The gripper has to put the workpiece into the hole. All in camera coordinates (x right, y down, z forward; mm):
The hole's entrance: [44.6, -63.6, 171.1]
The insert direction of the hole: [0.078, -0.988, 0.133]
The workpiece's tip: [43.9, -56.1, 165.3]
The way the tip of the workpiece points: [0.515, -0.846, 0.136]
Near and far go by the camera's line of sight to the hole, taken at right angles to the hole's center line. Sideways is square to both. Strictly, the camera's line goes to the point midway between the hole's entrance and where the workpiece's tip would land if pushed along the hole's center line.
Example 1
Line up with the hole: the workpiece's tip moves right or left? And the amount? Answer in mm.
1 mm left
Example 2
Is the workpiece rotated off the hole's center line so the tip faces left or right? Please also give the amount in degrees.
25° right
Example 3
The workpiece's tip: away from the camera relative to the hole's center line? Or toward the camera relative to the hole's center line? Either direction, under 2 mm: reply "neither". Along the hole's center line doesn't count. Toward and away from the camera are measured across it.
toward
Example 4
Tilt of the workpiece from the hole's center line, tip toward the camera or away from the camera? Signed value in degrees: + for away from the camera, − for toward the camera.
8
